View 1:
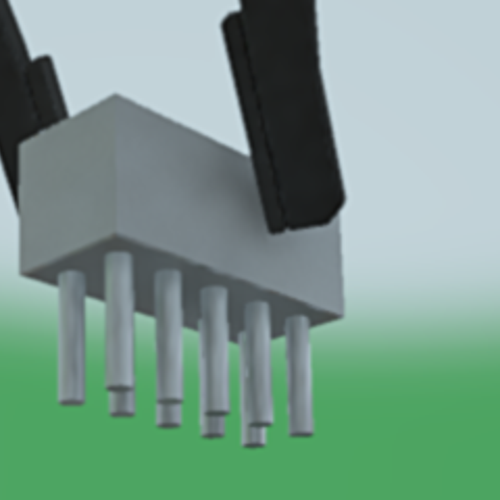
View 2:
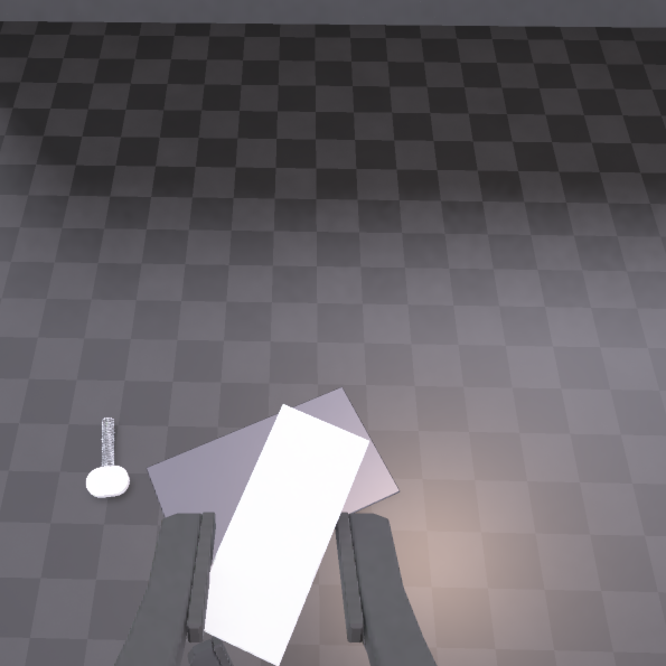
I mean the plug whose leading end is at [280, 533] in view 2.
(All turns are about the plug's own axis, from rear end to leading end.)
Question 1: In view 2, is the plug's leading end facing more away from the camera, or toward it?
Away

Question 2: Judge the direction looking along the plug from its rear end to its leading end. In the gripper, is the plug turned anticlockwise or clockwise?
Clockwise

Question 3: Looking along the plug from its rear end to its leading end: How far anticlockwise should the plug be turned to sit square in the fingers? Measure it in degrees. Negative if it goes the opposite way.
24

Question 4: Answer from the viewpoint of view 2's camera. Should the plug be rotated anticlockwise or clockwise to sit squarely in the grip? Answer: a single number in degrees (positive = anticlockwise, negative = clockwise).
24

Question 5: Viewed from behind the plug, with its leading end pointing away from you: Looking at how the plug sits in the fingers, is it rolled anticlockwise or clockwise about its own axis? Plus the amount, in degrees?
Clockwise, 24°
